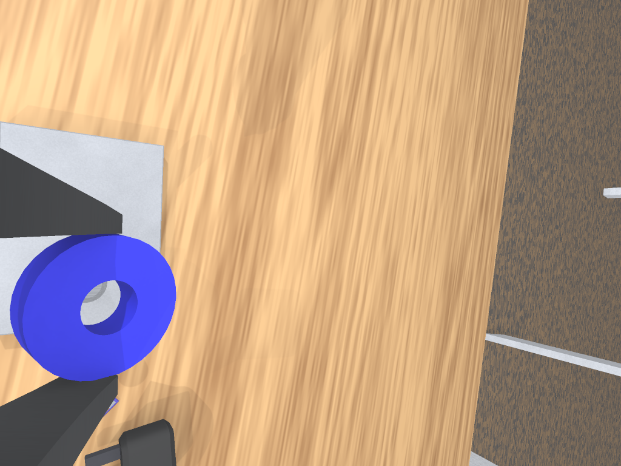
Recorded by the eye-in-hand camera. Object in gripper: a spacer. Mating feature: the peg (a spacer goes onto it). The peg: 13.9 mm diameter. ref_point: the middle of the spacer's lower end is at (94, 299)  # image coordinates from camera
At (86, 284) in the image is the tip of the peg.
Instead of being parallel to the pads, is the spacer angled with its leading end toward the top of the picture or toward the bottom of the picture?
Up

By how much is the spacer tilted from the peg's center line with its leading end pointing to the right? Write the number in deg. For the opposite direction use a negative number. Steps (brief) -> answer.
Leading end at (94, 299)
10 mm back along its center line: (109, 306)
If it were straight, that would be at (97, 305)
The difference has a component of 12.0 px to the right
At about 4.07 px/mm, that's 12.0 / 4.07 = 2.9 mm
Its rear end leans asin(2.9 / 10) = 17° that way, so its leading end points to the left
=> -17

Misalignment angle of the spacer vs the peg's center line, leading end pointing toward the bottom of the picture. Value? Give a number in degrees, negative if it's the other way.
-5

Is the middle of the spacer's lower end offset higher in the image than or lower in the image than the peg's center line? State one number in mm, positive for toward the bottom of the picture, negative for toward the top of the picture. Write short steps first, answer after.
Leading end at (94, 299), peg at (86, 284)
Gap along the axis ≈ 32.3 mm
Pushed straight on, it lands at (86, 284)
Its miss has a component of 0.2 px toward the top of the picture
Scale that way ≈ 2.71 px/mm
Offset = 0.2 / 2.71 = 0.1 mm
=> -0.1

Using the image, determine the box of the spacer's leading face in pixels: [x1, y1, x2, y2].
[10, 231, 158, 367]

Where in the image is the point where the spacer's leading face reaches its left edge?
(9, 313)

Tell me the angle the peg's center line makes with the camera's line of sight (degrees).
9

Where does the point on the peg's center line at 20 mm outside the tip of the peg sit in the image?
(90, 293)

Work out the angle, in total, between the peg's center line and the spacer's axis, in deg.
18
